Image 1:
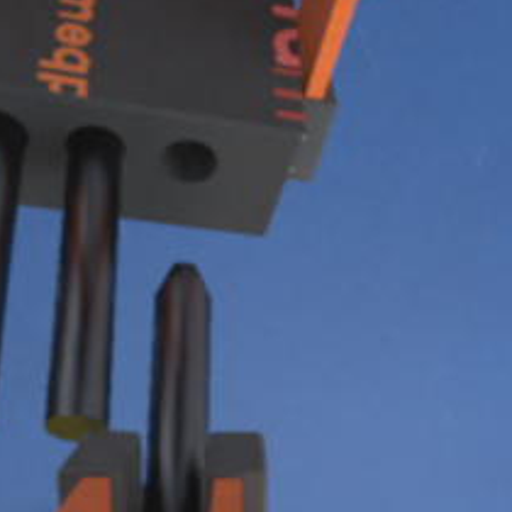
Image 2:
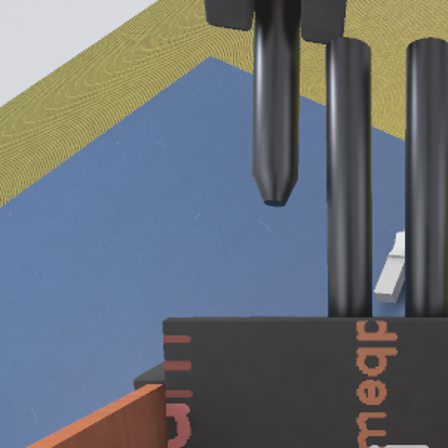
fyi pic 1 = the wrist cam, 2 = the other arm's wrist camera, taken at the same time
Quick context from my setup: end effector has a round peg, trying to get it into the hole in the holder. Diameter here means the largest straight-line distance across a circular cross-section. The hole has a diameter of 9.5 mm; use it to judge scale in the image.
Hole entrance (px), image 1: [188, 162]
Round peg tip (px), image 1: [184, 268]
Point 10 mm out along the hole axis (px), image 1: [188, 210]
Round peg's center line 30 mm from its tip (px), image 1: [177, 458]
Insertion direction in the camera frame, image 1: [-0.03, -0.91, 0.41]
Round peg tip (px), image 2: [274, 203]
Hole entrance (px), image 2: [273, 317]
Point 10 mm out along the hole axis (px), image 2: [272, 265]
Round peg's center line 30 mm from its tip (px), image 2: [277, 45]
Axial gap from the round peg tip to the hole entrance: 21.5 mm
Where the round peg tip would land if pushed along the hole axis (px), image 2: [277, 317]
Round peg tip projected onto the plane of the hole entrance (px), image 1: [184, 160]

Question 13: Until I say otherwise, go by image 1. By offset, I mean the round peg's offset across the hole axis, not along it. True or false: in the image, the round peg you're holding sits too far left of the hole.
True

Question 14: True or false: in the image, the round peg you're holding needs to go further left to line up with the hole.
False

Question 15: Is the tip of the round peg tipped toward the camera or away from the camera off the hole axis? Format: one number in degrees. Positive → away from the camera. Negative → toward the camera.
-5

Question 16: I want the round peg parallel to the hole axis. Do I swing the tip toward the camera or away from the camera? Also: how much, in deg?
Away, 5°

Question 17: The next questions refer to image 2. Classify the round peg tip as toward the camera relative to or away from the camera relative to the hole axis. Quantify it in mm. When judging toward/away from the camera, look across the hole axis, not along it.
Toward, 0.5 mm

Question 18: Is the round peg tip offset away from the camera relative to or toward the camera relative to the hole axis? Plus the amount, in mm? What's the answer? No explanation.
Toward, 0.5 mm
